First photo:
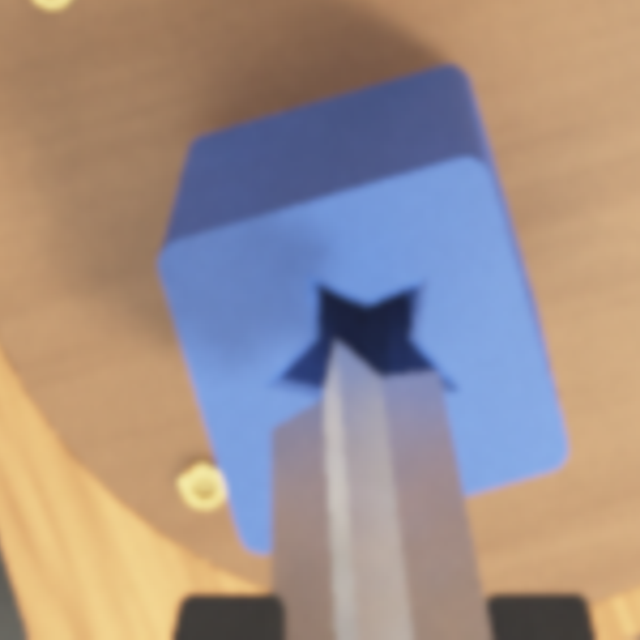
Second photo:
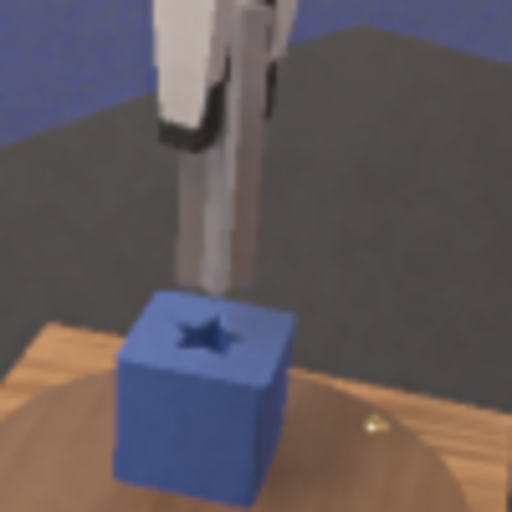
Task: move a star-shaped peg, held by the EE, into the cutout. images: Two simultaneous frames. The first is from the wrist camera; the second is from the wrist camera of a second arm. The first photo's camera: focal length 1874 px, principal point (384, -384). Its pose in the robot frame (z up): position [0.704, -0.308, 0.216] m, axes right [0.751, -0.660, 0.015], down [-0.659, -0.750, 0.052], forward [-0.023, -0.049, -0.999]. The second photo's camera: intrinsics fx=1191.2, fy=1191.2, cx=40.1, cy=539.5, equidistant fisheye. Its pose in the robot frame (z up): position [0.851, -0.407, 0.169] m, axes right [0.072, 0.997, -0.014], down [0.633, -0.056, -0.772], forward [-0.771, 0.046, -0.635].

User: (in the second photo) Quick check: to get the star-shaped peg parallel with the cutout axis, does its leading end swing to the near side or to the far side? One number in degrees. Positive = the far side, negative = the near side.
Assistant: -2

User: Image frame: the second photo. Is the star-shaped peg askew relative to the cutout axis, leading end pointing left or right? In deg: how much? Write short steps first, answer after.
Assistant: Leading end at (213, 280)
30 mm back along its center line: (221, 131)
If it were straight, that would be at (222, 128)
The difference has a component of 1.3 px left
At about 5.77 px/mm, that's 1.3 / 5.77 = 0.2 mm
Its rear end leans asin(0.2 / 30) = 0° that way
=> 0°

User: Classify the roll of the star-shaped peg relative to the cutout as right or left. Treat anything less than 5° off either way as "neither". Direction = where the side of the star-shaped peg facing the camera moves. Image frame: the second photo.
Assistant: left
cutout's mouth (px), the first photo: (364, 356)
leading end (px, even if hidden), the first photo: (364, 422)
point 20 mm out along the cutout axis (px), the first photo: (365, 474)
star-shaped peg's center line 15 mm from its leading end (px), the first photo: (374, 519)
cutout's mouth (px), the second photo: (209, 335)
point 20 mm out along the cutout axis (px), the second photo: (215, 240)
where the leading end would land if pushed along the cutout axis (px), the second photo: (209, 335)
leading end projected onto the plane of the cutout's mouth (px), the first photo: (363, 357)
